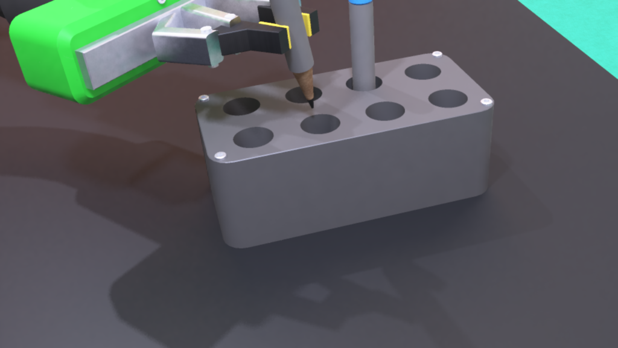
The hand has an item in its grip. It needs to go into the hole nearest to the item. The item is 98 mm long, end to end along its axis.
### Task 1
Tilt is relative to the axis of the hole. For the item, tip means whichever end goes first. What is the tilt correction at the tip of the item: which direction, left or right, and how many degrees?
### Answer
Left, 8°

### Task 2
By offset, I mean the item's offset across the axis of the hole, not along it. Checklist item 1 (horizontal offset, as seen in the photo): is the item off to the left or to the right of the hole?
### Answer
Left

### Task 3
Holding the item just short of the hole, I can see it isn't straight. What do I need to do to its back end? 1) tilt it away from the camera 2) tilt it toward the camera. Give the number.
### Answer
1

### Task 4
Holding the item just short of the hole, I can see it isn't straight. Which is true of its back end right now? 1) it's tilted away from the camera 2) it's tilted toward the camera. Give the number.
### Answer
2

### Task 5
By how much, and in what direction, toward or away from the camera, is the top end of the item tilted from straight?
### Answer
11° toward the camera

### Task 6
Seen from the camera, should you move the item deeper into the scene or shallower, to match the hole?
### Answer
Shallower
